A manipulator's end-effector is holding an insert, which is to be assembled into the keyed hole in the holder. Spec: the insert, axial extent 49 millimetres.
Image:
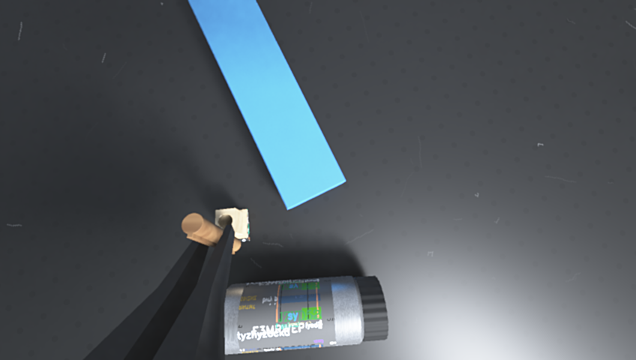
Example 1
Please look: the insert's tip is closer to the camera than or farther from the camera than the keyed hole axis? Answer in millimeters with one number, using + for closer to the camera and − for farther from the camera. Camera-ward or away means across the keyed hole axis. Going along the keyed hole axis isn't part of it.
10.2

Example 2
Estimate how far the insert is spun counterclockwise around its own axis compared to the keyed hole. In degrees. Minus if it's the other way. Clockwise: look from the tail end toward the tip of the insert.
-5

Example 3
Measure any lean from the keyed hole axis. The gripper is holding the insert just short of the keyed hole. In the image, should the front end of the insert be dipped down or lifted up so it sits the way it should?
up

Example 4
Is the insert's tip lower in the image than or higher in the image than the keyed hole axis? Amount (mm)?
Lower, 10.9 mm

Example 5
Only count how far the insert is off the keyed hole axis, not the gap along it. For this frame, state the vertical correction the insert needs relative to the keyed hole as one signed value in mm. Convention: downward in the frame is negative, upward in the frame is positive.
+10.9 mm

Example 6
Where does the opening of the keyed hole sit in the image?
[225, 221]

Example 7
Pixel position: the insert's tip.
[234, 244]

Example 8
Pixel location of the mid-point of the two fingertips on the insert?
[220, 228]

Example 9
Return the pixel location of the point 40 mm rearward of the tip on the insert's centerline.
[202, 228]

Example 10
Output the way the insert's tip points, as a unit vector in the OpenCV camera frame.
[-0.02, 0.41, 0.91]

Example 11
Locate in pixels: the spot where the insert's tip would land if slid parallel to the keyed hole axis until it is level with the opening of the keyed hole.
[235, 244]

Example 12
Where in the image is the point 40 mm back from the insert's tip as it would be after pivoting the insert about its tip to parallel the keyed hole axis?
[197, 239]
